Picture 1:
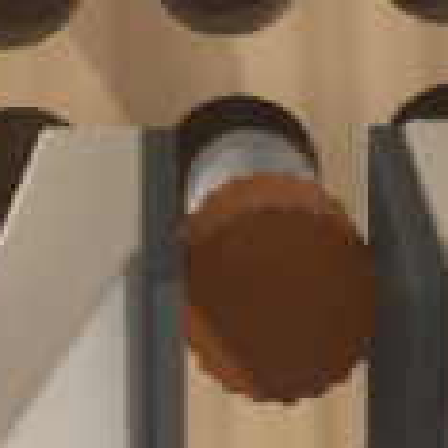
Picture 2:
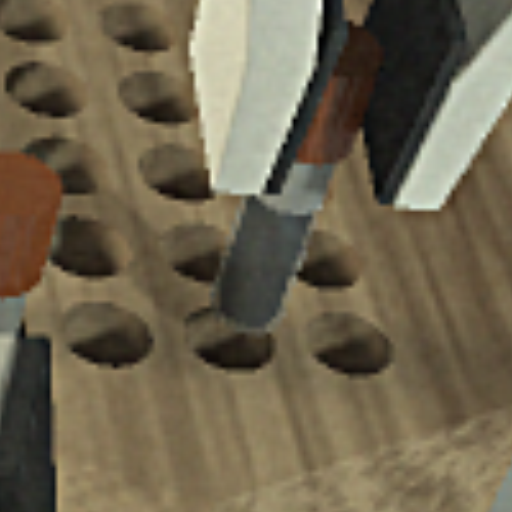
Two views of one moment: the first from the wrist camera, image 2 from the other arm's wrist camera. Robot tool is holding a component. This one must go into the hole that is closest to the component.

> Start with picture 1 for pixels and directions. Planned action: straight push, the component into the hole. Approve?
Yes. It's lined up and straight, so guide it straight in.
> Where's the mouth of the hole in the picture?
[239, 174]
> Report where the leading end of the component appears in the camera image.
[250, 192]
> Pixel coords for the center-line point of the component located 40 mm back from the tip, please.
[277, 293]
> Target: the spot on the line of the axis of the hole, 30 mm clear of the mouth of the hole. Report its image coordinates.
[256, 240]
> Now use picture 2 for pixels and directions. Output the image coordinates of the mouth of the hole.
[229, 338]
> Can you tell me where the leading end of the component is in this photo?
[244, 311]
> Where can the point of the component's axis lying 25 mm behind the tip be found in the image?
[293, 165]
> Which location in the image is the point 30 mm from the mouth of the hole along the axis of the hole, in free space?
[287, 165]
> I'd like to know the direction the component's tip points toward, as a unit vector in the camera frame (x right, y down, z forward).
[-0.25, 0.69, 0.68]
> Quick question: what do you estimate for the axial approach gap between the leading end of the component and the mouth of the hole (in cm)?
0.55 cm
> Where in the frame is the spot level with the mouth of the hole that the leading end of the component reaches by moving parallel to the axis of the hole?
[234, 341]
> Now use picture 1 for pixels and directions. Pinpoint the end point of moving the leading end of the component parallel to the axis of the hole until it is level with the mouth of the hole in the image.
[247, 181]
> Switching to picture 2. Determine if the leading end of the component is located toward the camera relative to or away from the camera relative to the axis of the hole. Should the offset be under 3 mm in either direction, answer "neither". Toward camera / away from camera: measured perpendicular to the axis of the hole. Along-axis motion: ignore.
neither
